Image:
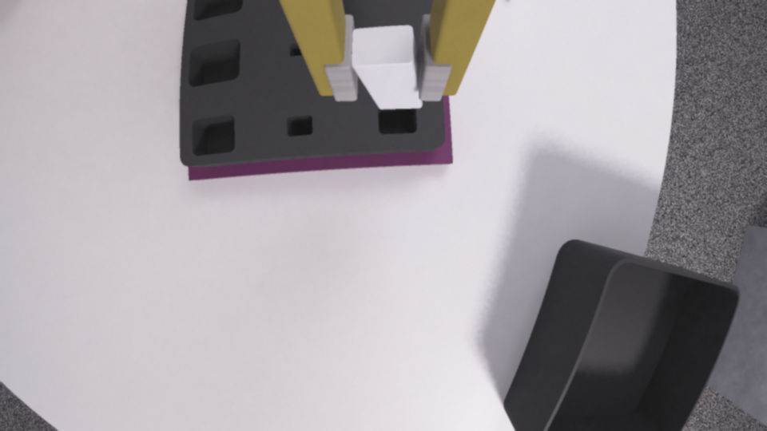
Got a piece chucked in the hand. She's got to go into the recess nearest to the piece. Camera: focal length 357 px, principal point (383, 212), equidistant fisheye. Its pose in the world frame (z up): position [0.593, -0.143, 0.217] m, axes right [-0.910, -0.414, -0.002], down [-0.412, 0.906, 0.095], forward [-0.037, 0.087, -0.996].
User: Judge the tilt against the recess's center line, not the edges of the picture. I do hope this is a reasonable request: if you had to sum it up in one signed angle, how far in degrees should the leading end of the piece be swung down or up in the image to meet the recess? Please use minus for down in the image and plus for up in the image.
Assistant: +4°
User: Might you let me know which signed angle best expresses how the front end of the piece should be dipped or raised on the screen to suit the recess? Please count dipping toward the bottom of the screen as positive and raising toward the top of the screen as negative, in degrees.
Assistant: -4°
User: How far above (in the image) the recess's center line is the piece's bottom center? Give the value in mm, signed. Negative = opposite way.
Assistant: 2.5
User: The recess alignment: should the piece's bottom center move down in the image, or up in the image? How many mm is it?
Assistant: down, 2.5 mm
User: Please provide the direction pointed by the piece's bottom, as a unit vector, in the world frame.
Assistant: [-0.17, 0.01, -0.99]
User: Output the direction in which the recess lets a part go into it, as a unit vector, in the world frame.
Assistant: [0.00, 0.00, -1.00]
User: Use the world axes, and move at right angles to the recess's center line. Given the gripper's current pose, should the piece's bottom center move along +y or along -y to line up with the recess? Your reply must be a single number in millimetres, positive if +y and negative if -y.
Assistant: 2.1
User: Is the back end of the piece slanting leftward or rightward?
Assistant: It slants leftward.
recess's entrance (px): (397, 119)
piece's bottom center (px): (400, 93)
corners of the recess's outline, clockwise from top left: (377, 106), (415, 104), (417, 133), (378, 134)
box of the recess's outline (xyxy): [377, 104, 417, 134]
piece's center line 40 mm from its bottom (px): (384, 51)
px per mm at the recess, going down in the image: 1.9
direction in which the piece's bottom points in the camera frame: [0.16, -0.02, 0.99]
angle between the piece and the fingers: 11°
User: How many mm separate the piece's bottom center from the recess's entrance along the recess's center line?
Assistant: Hard to tell when looking along the axis: probably 43 to 63 mm. A side view would settle it.
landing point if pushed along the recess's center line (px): (396, 114)
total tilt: 10°
